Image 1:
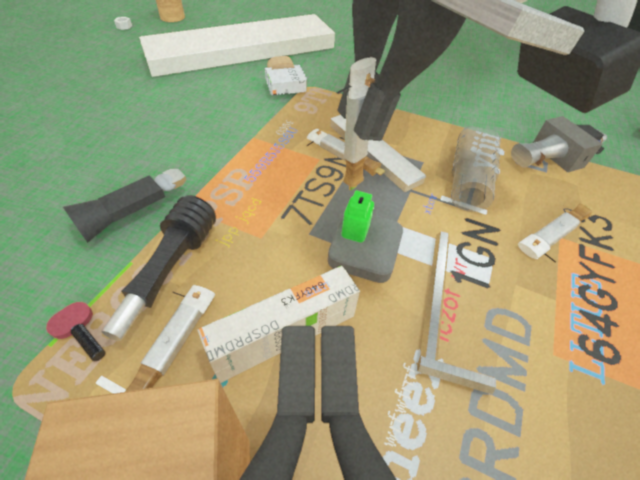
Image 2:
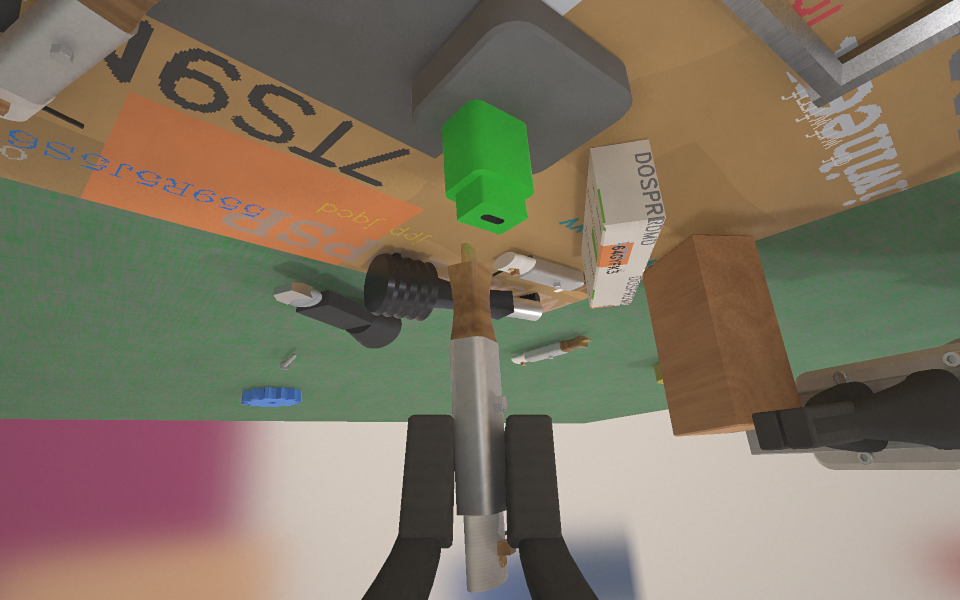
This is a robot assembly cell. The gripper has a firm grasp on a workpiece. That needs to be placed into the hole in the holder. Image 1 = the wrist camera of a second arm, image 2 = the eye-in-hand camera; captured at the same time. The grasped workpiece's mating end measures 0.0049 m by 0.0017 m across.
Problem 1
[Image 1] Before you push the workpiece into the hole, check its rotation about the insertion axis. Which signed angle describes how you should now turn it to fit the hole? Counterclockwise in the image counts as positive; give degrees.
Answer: +27°
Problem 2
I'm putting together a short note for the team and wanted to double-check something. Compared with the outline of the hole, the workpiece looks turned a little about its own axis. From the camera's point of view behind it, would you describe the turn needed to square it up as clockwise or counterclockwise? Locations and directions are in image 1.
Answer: Counterclockwise
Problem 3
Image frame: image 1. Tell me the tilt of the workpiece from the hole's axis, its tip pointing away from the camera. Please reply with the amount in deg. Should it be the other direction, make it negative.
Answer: +1
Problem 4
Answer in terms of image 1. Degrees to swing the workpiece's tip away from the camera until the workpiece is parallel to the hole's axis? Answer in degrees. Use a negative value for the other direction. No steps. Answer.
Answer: -1
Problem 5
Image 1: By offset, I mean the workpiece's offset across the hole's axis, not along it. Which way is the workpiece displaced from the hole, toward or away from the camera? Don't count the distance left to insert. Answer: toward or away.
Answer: away
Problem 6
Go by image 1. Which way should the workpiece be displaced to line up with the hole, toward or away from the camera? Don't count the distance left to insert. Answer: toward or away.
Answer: toward
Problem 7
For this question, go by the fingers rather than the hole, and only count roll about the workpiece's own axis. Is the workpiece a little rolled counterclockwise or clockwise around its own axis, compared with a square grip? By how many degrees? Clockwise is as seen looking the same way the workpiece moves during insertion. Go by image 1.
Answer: 24° counterclockwise
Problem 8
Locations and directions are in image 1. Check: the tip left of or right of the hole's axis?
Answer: Left
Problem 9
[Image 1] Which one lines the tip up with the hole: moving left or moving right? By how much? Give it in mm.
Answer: 5.0 mm right
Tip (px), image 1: (352,187)
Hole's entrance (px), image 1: (360,200)
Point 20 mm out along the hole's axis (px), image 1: (366,168)
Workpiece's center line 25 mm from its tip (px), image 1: (356,145)
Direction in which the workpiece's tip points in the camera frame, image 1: [0.01, 0.63, 0.78]
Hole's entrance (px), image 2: (492,219)
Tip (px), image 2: (468,247)
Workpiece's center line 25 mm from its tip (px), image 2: (475,369)
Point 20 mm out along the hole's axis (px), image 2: (501,313)
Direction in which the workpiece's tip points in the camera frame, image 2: [-0.06, -0.95, 0.29]
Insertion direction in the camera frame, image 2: [-0.07, -0.94, 0.33]
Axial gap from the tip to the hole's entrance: 4.5 mm
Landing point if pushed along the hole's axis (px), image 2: (467,227)
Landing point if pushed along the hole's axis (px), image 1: (351,194)
